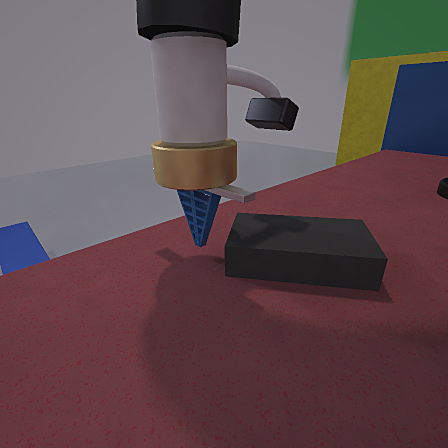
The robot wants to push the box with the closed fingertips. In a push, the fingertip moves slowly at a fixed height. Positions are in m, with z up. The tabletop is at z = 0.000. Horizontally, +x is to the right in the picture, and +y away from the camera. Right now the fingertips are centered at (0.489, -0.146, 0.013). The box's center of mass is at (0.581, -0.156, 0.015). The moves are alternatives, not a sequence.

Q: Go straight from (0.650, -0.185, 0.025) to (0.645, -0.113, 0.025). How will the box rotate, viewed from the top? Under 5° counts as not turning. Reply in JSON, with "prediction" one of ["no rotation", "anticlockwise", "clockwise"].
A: {"prediction": "anticlockwise"}

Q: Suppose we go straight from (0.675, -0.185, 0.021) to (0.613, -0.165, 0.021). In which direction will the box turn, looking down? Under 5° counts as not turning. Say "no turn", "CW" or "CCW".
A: no turn

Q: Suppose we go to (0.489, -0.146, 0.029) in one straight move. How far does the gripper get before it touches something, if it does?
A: All the way
